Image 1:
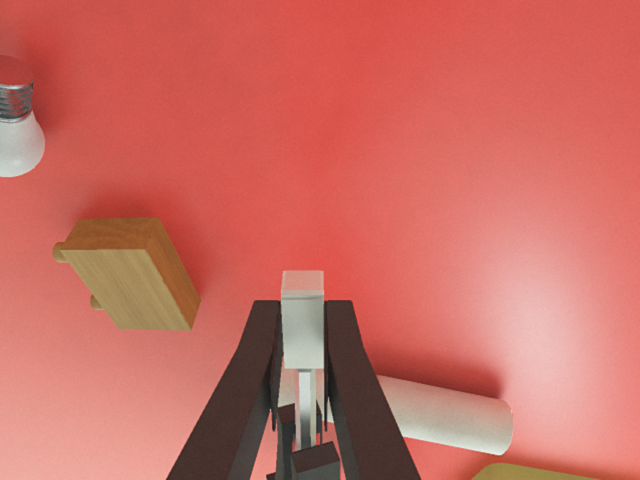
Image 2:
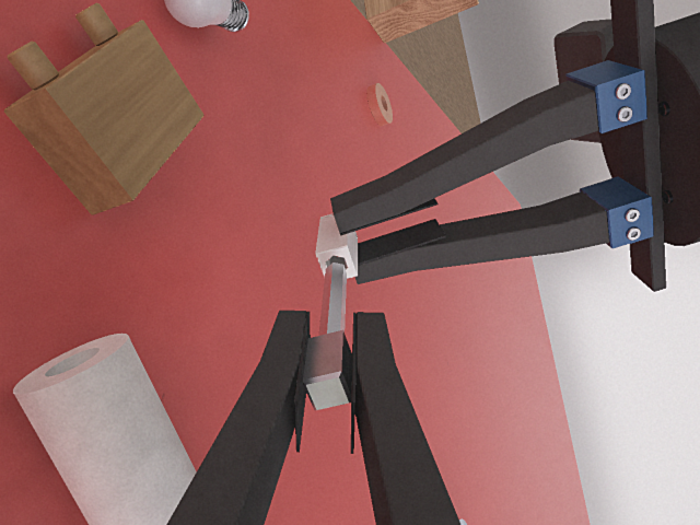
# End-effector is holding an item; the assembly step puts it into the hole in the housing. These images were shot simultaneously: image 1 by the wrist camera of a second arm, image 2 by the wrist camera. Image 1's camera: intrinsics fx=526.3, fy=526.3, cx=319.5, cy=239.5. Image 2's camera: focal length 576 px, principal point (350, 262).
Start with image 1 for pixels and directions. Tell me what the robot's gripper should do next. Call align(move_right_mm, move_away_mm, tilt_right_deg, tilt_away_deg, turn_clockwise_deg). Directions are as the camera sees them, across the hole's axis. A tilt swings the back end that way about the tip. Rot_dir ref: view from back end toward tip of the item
align(0.0, 0.0, 0, 0, 0)

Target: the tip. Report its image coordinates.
(304, 365)

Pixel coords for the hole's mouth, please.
(304, 356)

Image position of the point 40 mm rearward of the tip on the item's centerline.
(306, 436)

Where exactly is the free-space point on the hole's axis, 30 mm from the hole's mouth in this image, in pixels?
(305, 413)

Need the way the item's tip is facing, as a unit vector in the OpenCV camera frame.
[0.00, -0.83, -0.55]

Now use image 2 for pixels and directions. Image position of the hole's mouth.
(336, 265)

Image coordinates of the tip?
(336, 271)

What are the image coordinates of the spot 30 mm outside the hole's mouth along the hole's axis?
(333, 311)

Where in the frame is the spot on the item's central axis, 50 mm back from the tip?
(329, 360)

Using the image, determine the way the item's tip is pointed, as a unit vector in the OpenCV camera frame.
[0.01, -0.48, 0.88]

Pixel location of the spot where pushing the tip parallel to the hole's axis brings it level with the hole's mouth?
(336, 265)

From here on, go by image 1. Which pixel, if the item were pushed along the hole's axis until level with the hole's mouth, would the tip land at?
(304, 356)

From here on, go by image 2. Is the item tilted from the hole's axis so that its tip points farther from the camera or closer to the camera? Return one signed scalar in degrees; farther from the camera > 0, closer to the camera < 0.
0.1
